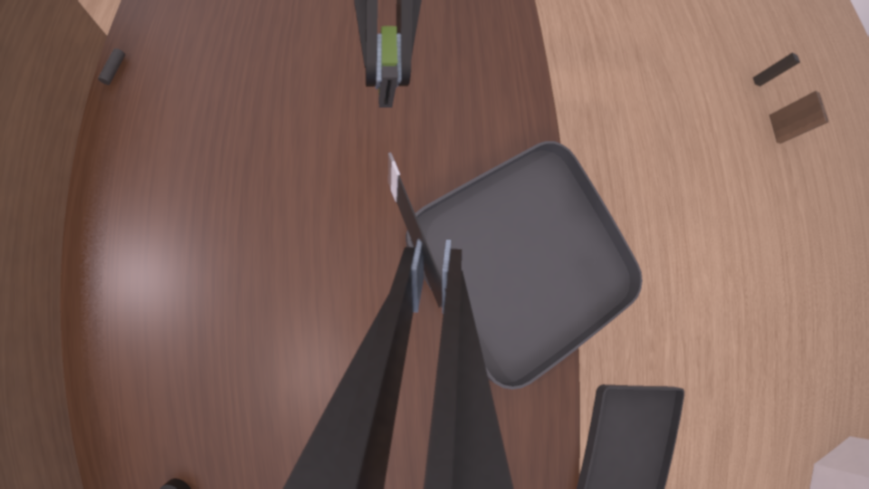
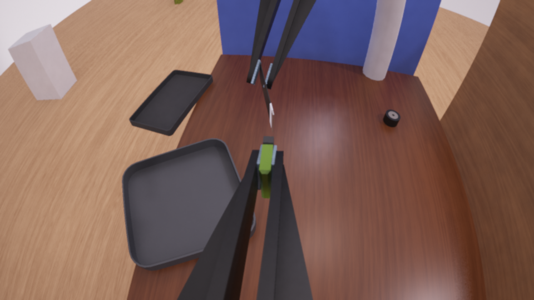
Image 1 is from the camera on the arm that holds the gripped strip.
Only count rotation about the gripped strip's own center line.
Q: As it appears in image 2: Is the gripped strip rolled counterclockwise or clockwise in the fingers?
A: counterclockwise
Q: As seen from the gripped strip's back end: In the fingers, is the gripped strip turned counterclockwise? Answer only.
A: no
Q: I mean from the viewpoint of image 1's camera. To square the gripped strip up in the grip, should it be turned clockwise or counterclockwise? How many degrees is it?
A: counterclockwise, 10.3°
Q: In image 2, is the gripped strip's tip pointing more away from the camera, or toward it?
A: toward
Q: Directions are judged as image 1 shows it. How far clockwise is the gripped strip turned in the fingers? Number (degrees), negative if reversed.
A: 10.3
